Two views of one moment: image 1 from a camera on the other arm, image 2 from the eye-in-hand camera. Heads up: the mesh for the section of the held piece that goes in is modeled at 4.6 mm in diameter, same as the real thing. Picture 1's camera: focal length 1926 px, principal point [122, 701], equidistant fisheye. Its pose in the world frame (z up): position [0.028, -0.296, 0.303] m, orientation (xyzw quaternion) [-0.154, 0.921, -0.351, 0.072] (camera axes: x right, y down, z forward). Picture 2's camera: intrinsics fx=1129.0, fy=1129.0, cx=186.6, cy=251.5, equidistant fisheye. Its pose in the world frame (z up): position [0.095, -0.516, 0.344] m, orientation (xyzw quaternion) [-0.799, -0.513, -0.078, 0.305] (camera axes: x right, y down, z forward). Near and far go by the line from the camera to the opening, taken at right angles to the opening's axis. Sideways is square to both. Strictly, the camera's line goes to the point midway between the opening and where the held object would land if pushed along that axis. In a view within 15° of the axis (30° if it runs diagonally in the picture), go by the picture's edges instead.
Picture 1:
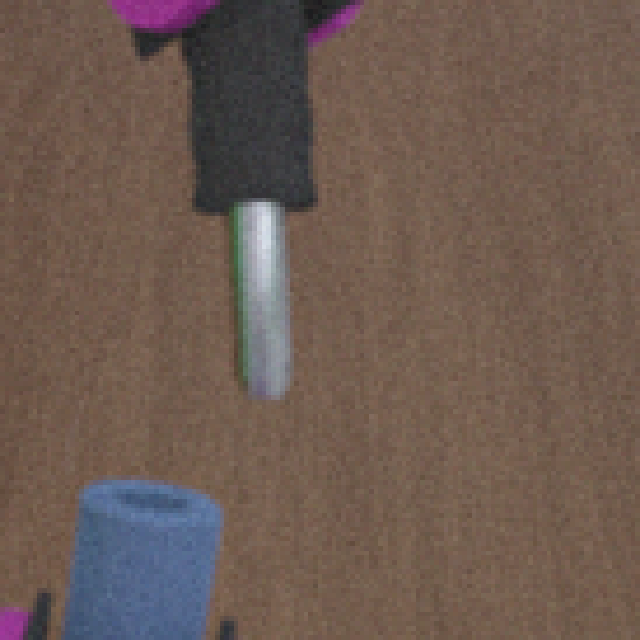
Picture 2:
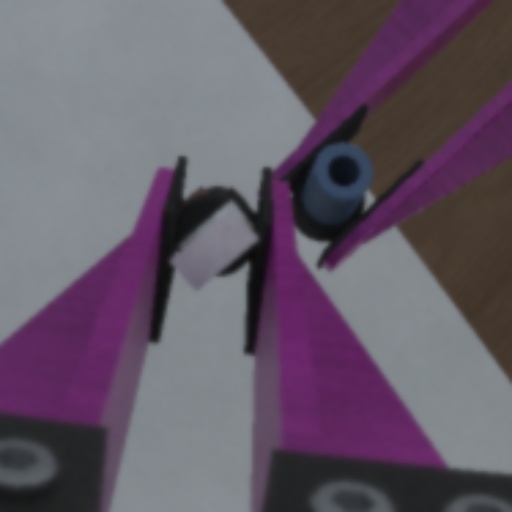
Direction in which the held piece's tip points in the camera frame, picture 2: [0.03, -0.09, 1.00]
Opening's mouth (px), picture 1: [152, 498]
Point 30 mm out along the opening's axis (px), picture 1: [217, 61]
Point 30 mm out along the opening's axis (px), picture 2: [376, 107]
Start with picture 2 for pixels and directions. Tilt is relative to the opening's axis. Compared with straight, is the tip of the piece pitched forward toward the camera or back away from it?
The tip is pitched back away from the camera.
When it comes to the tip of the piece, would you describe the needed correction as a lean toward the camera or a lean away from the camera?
Toward
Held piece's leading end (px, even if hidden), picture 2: [218, 215]
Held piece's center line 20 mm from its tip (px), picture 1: [252, 148]
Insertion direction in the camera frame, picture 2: [-0.02, 0.22, 0.98]
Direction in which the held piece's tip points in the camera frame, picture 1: [0.05, 0.99, 0.11]
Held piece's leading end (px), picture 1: [264, 399]
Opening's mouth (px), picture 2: [343, 170]
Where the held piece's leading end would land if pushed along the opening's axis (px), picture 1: [257, 445]
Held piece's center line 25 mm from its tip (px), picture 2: [217, 226]
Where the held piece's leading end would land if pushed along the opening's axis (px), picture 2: [217, 221]
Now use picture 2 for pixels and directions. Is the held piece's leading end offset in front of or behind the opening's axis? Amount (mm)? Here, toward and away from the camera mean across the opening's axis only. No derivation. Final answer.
In front, 15 mm
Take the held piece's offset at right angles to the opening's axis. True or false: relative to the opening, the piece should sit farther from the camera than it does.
True
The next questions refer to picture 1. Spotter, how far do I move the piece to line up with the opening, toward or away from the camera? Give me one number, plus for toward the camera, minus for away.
+21 mm
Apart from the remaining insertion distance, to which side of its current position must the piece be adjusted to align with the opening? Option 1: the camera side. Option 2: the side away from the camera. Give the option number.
1
